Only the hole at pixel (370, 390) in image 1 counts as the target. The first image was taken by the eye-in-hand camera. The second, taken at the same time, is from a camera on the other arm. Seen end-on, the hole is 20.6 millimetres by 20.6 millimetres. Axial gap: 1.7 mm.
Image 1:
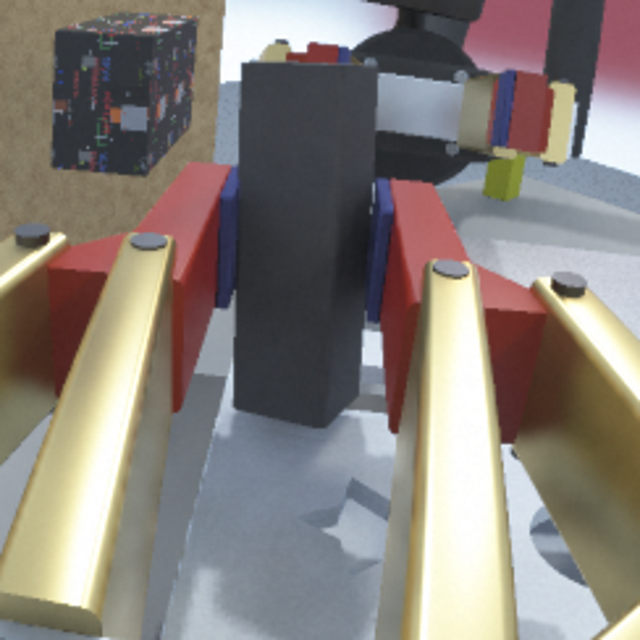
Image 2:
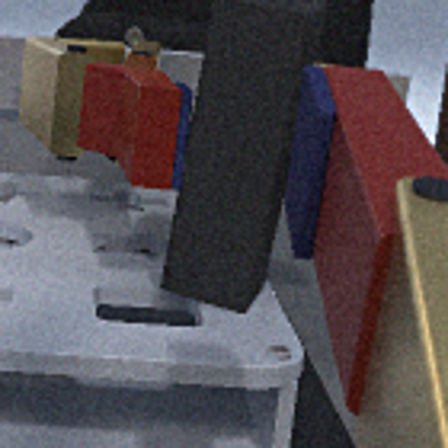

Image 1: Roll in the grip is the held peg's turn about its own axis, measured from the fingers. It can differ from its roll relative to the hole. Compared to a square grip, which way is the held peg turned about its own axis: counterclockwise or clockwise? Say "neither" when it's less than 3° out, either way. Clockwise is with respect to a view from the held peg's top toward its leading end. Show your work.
Across its leading end, its midline runs from x=252, y=390 to x=344, y=410
Square in the fingers, that would run from x=247, y=397 to x=347, y=403
So it's rolled about 22° clockwise
Final answer: Clockwise
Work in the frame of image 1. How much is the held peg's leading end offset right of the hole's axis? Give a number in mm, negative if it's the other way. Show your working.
Leading end at x=297, y=400, hole at x=370, y=390
Gap along the axis ≈ 1.7 mm
Pushed straight in, it lands at x=296, y=408
Its miss has a component of 71.1 px left
Scale that way ≈ 5.37 px/mm
Offset = 71.1 / 5.37 = 13.2 mm
Final answer: -13.2
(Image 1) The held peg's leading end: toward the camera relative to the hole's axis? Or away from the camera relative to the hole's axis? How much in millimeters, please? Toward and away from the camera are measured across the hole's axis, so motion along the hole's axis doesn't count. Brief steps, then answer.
Image 1: leading end at x=297, y=400, hole at x=370, y=390
Image 2: leading end at x=213, y=285, hole at x=147, y=305
Let g be the gap along the axis, d the offset away from image 1's camera, and s the offset to the right in image 1
s ≈ -13.2 mm
In image 1 it looks -4.0 mm out along the axis: 0.87 g + 0.48 d + 0.02 s = -4.0
In image 2 it looks 5.4 mm out along the axis: 0.94 g - 0.33 d - 0.01 s = 5.4
Solving: g = 1.8 mm, d = -11.0 mm
Final answer: Toward, 11.0 mm
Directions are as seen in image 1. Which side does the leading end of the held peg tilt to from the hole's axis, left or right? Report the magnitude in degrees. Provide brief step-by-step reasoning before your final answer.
Leading end at x=297, y=400
50 mm back along its center line: x=309, y=120
If it were straight, that would be at x=330, y=126
The difference has a component of 23.5 px left
At about 6.2 px/mm, that's 23.5 / 6.2 = 3.8 mm
Its top leans asin(3.8 / 50) = 4° that way, so its leading end points right
Final answer: Right, 4°
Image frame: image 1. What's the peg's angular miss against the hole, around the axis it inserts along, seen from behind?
22 degrees clockwise
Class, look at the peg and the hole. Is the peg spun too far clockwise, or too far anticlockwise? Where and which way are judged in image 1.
clockwise
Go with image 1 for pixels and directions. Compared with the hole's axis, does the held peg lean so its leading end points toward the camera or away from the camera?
Toward
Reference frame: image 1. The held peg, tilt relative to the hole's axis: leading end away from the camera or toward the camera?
Toward
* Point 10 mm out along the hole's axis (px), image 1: x=378, y=344
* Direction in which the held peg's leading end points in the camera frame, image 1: [-0.03, 0.96, 0.27]
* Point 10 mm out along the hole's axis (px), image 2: x=152, y=256
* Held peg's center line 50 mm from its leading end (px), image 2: x=262, y=47
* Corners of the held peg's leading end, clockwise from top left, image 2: x=184, y=258, x=266, y=283, x=244, y=315, x=157, y=288
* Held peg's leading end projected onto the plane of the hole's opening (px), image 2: x=212, y=293
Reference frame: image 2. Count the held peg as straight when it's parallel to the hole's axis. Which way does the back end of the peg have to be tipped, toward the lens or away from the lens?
Away from the lens
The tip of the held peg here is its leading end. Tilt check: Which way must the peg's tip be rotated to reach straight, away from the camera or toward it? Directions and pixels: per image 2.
The tip must be rotated 6° toward the camera.
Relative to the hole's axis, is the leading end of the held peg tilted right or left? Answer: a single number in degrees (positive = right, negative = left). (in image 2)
-5
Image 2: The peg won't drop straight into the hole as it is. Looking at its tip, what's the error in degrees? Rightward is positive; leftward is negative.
-5°
